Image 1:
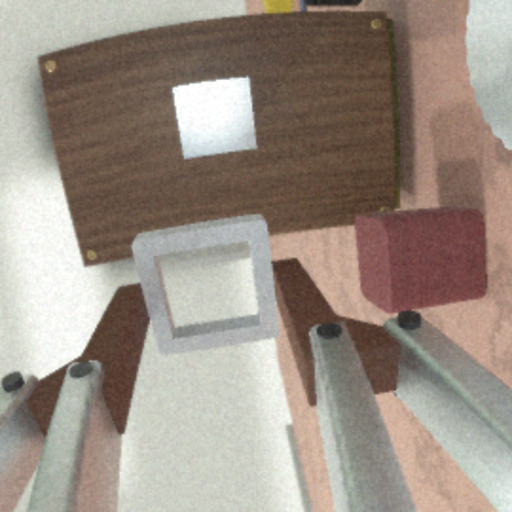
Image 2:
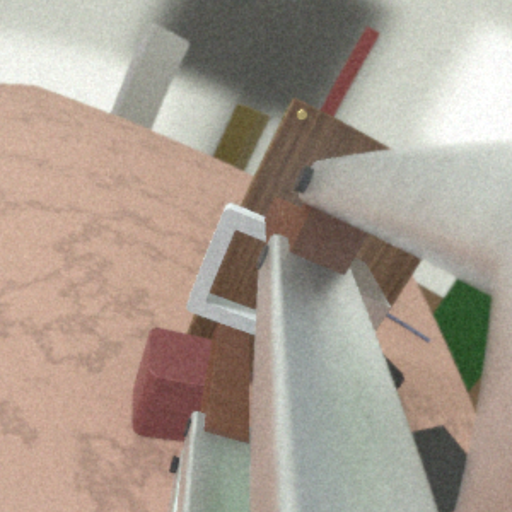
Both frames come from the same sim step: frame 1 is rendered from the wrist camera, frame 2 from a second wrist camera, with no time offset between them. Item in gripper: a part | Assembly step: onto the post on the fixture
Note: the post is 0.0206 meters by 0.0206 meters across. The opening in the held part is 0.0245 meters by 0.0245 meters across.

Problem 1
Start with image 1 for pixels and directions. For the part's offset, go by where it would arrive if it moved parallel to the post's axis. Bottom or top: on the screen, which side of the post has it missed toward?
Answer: bottom

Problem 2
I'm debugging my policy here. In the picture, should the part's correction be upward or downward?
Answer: Upward

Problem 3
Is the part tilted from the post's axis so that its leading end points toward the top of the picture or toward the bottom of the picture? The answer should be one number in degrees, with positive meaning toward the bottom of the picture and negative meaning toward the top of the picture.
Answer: +1
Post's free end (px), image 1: (215, 117)
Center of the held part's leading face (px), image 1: (208, 281)
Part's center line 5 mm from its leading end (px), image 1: (208, 289)
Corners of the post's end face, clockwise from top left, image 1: (173, 87), (248, 77), (256, 148), (184, 158)
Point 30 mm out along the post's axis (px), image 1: (219, 123)
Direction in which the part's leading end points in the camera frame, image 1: [-0.12, -0.48, 0.87]
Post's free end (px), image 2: (354, 319)
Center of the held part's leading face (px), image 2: (258, 273)
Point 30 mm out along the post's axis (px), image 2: (373, 368)
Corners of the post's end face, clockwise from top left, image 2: (344, 287), (391, 307), (363, 348), (318, 331)
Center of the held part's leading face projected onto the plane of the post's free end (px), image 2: (259, 256)
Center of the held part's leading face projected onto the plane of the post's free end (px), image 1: (208, 263)

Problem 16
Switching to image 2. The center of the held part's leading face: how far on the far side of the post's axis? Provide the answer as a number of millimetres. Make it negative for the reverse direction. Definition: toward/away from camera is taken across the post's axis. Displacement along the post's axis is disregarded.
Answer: -33.1

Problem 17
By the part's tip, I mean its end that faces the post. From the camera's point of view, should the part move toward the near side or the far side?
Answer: Toward the far side.
